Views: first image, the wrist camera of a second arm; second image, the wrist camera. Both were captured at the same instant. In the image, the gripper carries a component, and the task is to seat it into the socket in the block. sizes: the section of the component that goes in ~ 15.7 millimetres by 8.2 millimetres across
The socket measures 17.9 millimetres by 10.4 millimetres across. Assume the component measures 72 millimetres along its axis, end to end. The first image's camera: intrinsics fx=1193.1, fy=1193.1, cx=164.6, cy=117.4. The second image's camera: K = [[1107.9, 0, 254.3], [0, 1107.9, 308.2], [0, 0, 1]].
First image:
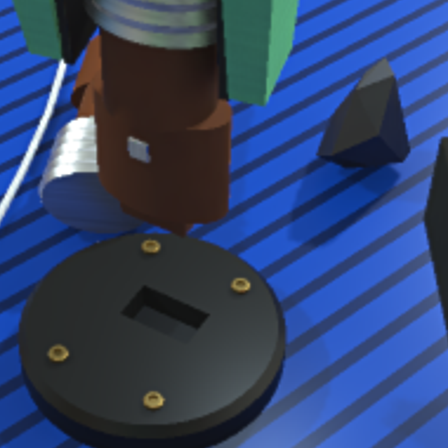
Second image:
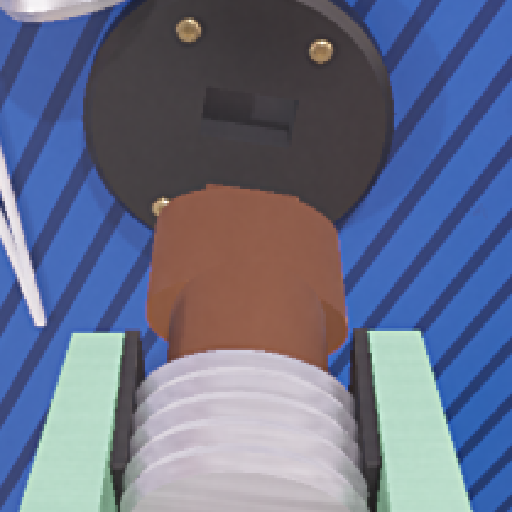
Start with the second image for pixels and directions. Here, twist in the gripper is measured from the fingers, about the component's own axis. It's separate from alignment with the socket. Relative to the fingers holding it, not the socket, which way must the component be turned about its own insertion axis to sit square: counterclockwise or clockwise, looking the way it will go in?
Counterclockwise
